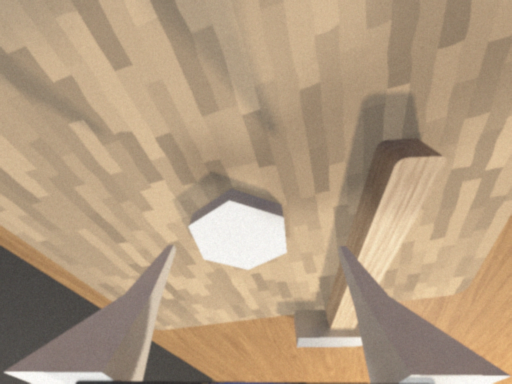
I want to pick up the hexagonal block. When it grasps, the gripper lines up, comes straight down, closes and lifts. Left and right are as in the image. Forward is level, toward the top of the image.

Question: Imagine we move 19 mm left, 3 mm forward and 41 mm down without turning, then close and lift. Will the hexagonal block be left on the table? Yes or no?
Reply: Yes

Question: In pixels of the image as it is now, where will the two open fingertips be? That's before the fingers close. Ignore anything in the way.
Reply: [165, 198] and [296, 198]

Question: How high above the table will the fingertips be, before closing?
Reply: 5 mm
